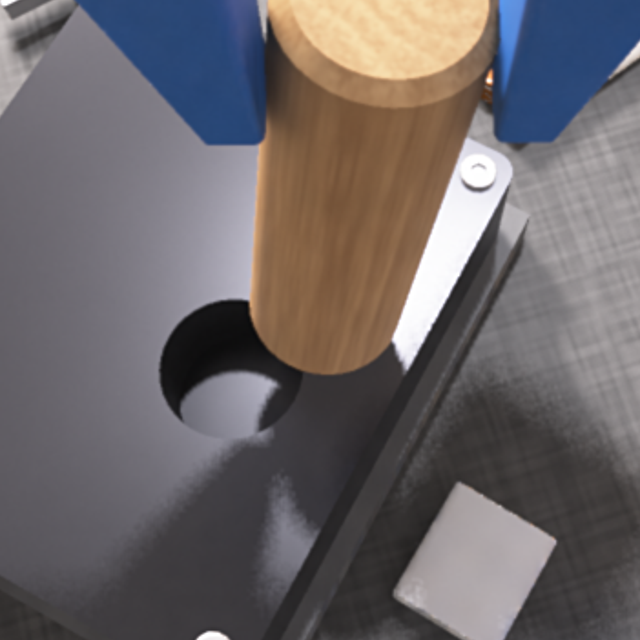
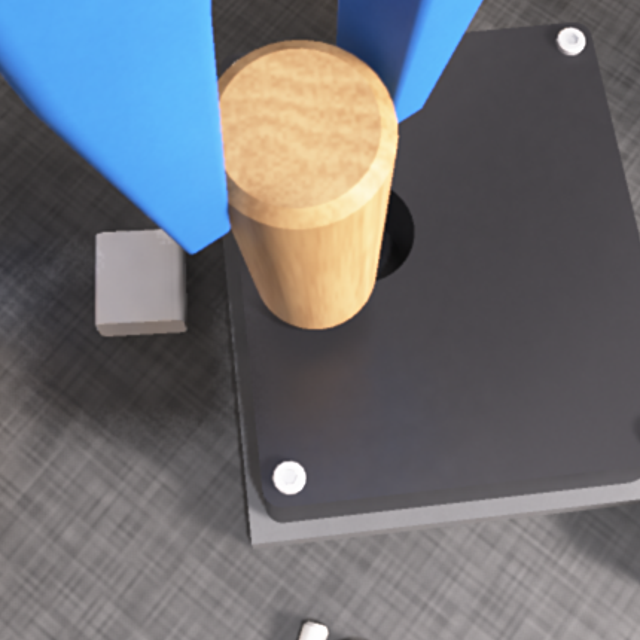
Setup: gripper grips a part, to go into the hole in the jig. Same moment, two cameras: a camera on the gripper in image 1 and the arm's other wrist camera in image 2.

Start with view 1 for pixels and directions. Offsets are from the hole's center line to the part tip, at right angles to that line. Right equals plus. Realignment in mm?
-17 mm

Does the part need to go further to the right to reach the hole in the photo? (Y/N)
N

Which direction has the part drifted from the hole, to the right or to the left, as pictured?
It has drifted to the right.

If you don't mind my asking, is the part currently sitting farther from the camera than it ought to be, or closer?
farther

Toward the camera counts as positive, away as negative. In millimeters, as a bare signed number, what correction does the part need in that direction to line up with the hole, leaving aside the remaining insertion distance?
1

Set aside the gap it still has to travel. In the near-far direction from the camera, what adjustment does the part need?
Move it nearer the camera.

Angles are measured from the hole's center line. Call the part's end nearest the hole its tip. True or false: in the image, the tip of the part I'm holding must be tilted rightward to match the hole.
True

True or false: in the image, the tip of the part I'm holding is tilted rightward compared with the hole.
False

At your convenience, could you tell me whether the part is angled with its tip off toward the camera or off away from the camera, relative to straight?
Toward

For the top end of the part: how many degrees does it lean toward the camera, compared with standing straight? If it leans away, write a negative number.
-3°

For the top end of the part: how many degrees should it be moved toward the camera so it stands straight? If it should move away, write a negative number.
+3°
